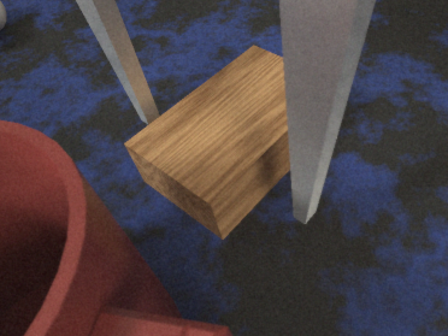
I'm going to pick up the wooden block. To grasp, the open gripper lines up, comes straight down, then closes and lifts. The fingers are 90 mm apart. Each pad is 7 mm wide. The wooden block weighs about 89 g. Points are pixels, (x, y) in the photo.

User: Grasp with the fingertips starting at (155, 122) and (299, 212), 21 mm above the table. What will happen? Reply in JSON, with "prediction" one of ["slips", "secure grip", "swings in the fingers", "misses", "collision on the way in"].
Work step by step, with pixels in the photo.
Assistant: Way in: clear.
The fingers overlap it by 8 mm from their tips.
Width at the pads: 56 mm
Once gripped, the pads press on it about 5° from head-on.
Weight: about 89 g
Center of mass: (239, 131), 24 mm horizontally from the middle of where it's gripped
The pads can hold that.
Answer: {"prediction": "secure grip"}
